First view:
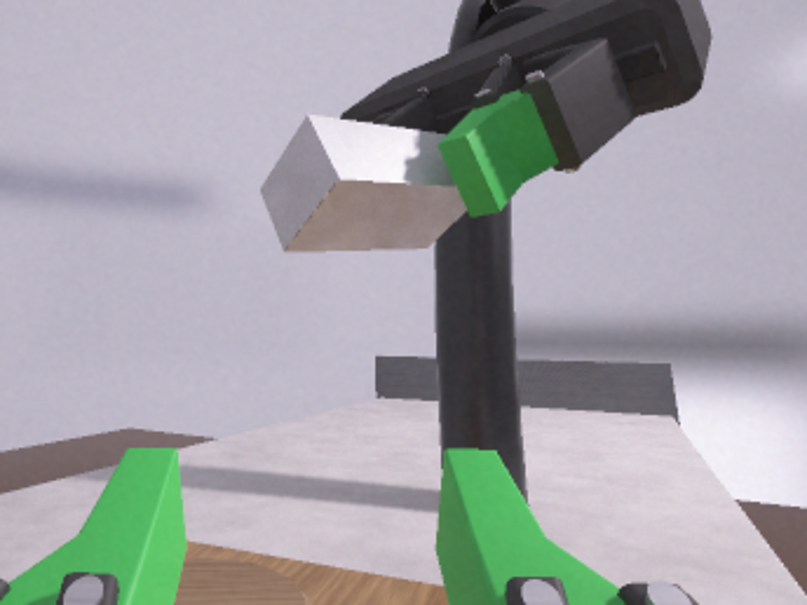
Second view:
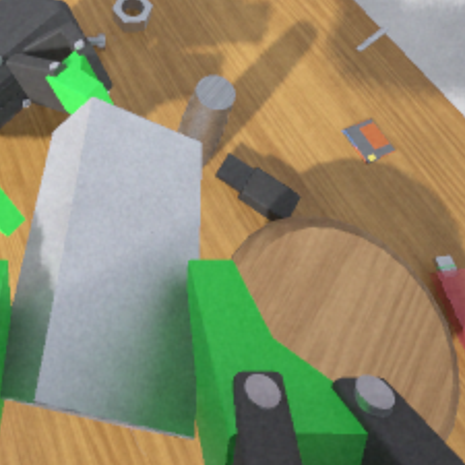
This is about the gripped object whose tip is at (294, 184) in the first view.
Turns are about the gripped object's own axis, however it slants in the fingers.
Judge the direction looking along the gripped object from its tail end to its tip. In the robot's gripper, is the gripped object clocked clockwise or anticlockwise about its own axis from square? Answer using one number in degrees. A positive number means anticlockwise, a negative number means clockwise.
-28
